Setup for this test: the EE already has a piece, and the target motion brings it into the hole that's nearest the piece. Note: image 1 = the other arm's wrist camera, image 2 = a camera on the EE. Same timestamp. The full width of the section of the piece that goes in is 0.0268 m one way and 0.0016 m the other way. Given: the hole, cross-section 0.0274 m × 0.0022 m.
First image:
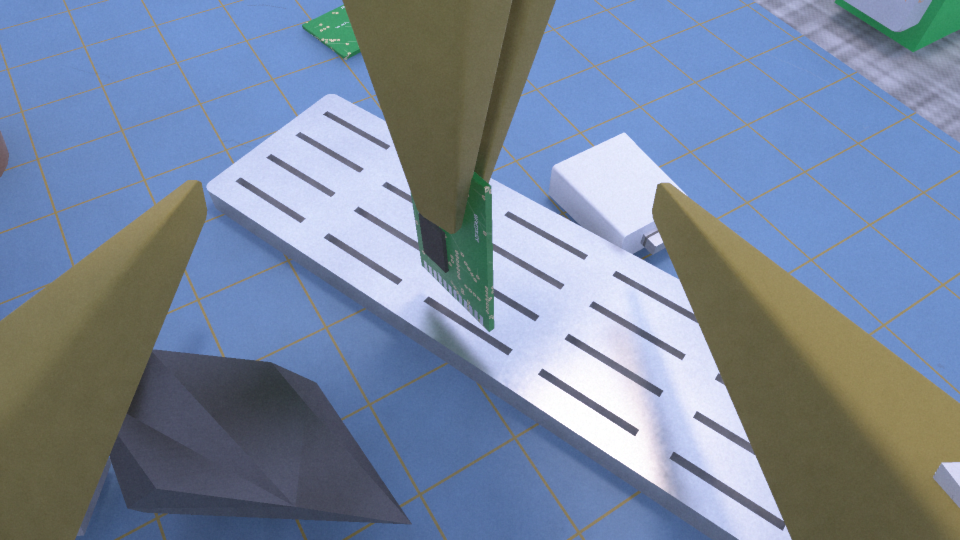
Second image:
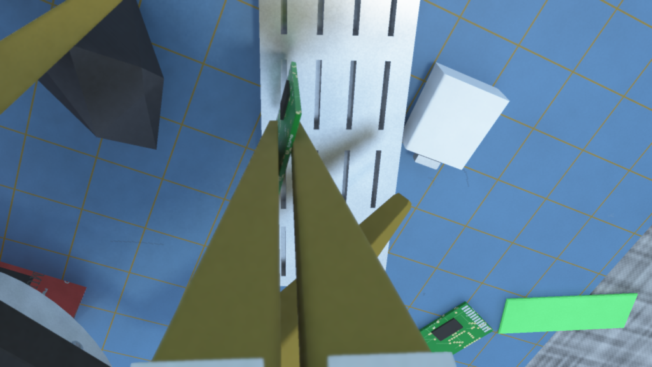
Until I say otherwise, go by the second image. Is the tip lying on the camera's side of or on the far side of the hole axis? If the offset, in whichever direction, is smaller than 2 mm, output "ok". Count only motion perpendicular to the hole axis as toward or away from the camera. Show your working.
The second image: tip at [284, 98], hole at [283, 95]
The first image: tip at [456, 296], hole at [467, 325]
Let g be the gap along the axis, d the offset away from the second image's camera, and s the offset to the right in the second image
s ≈ 0.1 mm
In the second image it looks 1.0 mm out along the axis: 0.37 g + 0.93 d = 1.0
In the first image it looks 7.1 mm out along the axis: 0.52 g - 0.48 d + 0.7 s = 7.1
Solving: g = 10.6 mm, d = -3.1 mm
=> Camera's side
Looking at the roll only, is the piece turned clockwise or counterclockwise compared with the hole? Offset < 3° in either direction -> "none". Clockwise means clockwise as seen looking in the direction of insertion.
Clockwise
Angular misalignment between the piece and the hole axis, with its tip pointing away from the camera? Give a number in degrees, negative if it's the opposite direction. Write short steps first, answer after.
If it were straight, the piece would be seen about 22° from end-on
It's seen about 19° from end-on
Its back end leans 22 - 19 = 3° towards the camera, so its tip points away from the camera
=> 3
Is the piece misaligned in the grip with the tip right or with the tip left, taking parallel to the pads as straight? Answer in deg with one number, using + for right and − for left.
0
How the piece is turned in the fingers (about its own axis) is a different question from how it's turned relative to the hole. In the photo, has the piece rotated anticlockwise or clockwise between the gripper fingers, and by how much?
It has rotated 14° clockwise between the fingers.
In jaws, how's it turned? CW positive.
+14°
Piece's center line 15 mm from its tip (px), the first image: [453, 259]
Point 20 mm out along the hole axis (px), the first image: [467, 280]
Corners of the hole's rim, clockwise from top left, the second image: [280, 59], [286, 59], [286, 129], [280, 129]
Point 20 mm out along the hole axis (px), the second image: [284, 118]
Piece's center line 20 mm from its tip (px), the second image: [284, 119]
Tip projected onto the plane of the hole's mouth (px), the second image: [283, 87]
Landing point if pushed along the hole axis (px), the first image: [457, 318]
